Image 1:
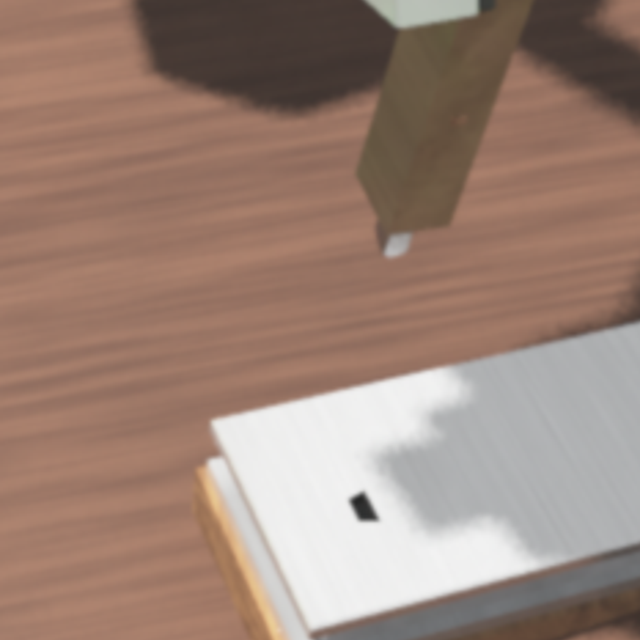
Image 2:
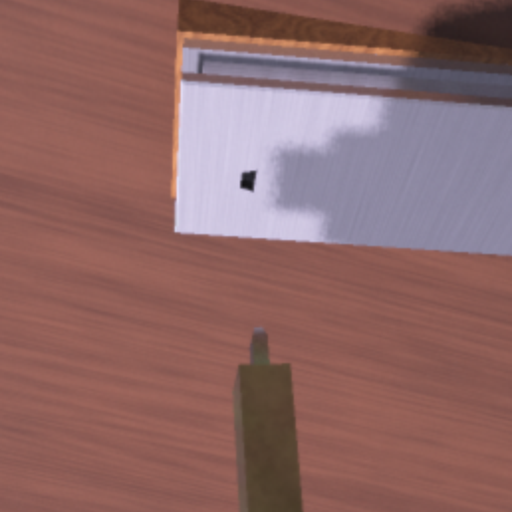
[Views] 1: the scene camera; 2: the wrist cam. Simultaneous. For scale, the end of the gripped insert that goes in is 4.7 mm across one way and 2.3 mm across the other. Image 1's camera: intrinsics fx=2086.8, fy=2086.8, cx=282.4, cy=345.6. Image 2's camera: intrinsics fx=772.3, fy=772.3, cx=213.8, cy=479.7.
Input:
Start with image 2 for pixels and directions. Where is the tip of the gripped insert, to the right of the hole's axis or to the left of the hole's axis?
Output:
right

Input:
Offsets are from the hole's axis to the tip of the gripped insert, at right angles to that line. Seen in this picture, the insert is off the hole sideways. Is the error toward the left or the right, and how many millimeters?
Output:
Toward the right, 1.6 mm

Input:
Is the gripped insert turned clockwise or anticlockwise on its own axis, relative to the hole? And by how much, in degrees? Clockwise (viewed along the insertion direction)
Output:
0 degrees

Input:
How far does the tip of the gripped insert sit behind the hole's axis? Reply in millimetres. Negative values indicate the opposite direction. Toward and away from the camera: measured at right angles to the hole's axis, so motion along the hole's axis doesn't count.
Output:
-6.6

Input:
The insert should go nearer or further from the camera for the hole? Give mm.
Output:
Further, 6.6 mm.

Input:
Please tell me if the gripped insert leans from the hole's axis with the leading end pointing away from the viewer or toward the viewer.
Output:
toward

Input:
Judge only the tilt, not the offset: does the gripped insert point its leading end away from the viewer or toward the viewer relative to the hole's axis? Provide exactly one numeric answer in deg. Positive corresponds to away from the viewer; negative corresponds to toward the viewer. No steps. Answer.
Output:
-6

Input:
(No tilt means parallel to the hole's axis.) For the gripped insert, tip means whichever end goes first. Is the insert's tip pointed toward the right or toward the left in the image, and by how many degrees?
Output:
Toward the left, 3°
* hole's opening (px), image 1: (362, 507)
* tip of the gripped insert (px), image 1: (385, 249)
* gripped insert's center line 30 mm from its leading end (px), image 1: (451, 54)
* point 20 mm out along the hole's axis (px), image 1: (382, 400)
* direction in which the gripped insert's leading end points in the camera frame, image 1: [-0.19, 0.63, 0.75]
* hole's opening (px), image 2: (247, 180)
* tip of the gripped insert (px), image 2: (257, 330)
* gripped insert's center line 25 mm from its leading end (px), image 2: (267, 482)
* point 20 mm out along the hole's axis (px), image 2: (247, 266)
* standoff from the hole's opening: 38.2 mm
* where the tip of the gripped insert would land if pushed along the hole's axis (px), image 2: (256, 151)
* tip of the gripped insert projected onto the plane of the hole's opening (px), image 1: (347, 466)
